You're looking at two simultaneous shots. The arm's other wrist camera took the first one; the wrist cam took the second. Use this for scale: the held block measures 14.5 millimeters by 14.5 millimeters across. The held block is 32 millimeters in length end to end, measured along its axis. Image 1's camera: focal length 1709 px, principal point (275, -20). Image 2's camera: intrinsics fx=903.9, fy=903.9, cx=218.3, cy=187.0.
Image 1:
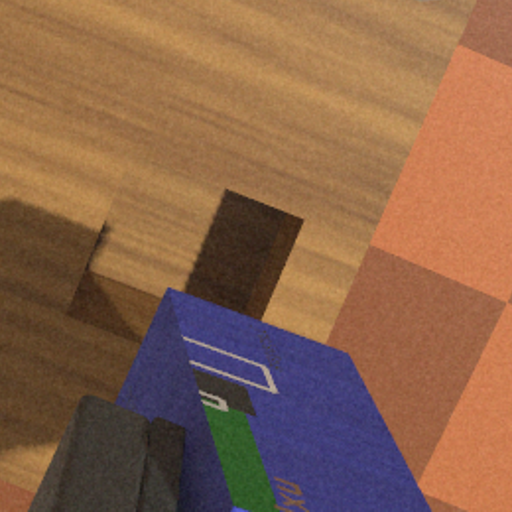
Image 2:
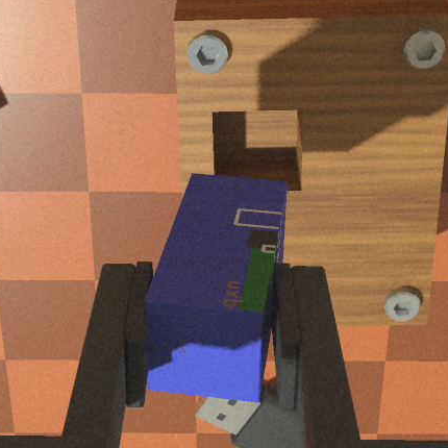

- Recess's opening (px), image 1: (184, 267)
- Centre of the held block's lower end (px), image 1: (218, 407)
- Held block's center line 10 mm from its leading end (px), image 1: (238, 472)
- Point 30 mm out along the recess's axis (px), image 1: (165, 418)
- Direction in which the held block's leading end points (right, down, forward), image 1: [-0.17, -0.19, 0.97]
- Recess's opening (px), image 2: (257, 152)
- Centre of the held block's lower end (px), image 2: (238, 217)
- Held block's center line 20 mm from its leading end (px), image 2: (218, 294)
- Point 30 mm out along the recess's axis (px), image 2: (265, 236)
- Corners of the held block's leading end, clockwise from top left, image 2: (192, 172), (287, 180), (283, 260), (192, 251)
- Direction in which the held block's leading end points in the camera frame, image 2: [0.16, -0.50, 0.85]
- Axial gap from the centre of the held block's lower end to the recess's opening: 24 mm
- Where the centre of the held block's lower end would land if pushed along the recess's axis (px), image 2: (235, 150)
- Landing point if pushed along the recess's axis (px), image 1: (225, 287)
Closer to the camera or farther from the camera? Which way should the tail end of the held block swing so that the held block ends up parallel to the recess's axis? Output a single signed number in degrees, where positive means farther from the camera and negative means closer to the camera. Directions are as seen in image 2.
-2.4
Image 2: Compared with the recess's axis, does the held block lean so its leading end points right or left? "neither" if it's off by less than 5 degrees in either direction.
Right
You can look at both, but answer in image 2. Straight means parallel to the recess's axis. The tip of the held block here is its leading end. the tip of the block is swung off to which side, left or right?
right
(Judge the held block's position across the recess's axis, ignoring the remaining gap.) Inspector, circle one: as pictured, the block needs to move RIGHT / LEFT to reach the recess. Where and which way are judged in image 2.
Right
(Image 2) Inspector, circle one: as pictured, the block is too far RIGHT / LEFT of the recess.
Left
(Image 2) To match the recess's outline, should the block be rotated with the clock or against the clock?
against
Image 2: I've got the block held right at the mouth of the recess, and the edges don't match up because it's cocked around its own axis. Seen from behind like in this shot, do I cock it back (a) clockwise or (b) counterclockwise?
b
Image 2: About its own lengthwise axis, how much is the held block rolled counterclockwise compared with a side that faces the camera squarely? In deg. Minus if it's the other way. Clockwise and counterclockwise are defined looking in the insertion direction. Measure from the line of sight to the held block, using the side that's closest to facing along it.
11.1
